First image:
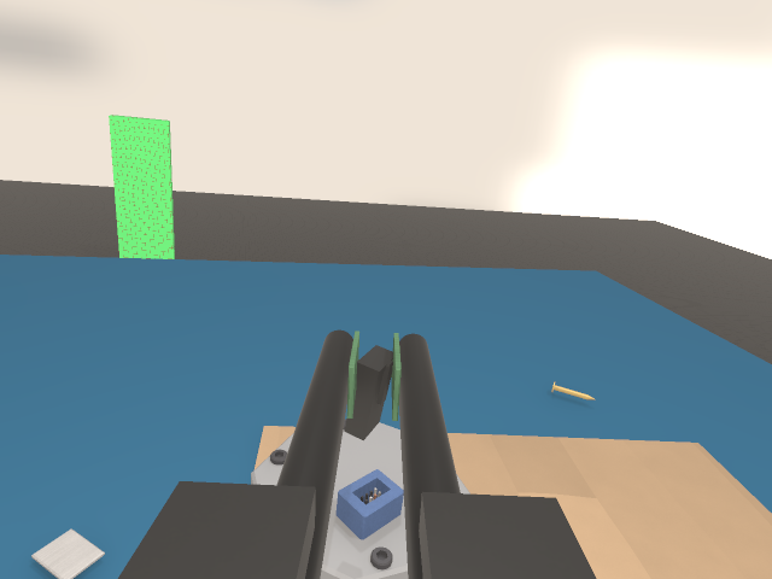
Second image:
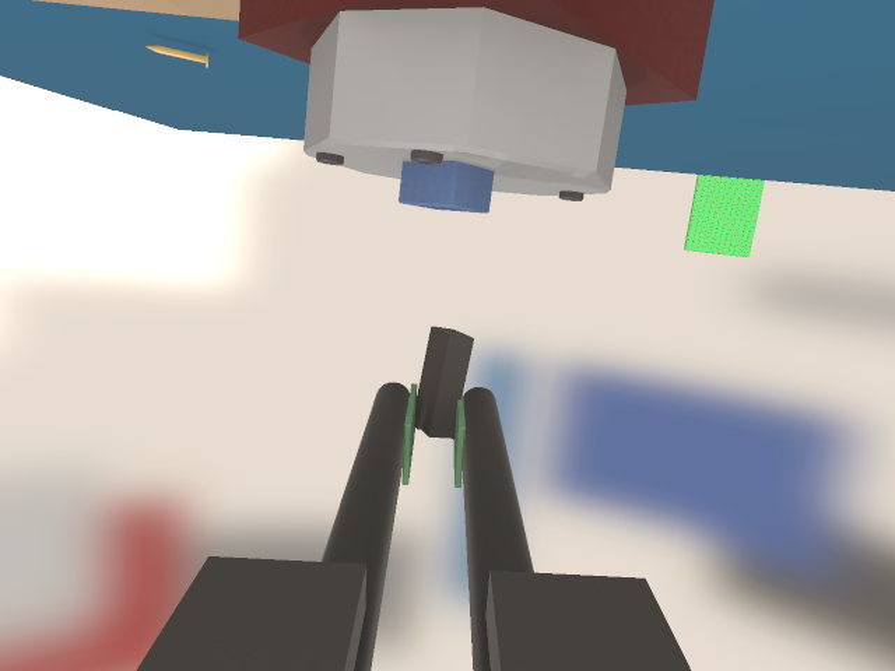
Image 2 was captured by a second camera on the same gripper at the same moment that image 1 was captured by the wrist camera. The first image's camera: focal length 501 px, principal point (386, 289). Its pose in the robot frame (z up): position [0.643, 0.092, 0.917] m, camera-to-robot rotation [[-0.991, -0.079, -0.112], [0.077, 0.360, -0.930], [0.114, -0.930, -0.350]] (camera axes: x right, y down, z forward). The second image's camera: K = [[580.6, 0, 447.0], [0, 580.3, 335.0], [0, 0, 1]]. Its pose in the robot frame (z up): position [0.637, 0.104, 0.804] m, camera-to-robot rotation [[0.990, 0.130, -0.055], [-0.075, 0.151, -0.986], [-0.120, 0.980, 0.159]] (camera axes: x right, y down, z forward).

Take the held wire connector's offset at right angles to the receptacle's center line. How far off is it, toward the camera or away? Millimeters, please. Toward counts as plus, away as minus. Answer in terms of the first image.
+6 mm
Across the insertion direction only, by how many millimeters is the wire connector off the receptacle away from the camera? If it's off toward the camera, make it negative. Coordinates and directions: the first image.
-6 mm
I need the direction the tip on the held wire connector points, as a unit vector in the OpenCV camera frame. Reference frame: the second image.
[0.20, -0.97, -0.12]
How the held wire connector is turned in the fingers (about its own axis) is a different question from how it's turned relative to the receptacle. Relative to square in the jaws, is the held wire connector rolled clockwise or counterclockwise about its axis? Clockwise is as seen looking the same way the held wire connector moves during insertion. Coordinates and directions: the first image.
Clockwise
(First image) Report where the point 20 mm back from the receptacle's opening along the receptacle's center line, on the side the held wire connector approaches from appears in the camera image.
(378, 441)
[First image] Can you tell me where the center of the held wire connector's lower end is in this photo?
(362, 427)
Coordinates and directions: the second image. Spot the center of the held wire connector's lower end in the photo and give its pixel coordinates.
(452, 331)
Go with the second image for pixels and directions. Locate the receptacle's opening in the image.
(443, 208)
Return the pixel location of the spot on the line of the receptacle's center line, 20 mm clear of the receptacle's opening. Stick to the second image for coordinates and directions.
(433, 290)
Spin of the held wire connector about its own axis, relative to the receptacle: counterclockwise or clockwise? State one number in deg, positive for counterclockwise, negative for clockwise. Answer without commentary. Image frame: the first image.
21
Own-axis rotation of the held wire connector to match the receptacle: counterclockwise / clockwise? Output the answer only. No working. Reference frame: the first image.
Clockwise
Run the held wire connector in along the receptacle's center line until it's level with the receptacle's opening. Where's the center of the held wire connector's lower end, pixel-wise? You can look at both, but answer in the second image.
(467, 209)
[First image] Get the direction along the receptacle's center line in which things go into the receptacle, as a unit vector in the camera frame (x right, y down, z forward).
[-0.11, 0.93, 0.35]
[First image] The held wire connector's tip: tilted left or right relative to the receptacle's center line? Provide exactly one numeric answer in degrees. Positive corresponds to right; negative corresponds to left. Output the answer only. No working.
-5
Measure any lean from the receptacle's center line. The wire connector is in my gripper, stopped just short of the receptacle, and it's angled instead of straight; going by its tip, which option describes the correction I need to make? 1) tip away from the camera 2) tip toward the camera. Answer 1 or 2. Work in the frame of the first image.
2
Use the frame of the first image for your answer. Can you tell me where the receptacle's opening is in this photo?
(371, 490)
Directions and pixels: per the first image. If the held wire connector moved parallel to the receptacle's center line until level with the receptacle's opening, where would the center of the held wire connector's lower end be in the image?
(353, 501)
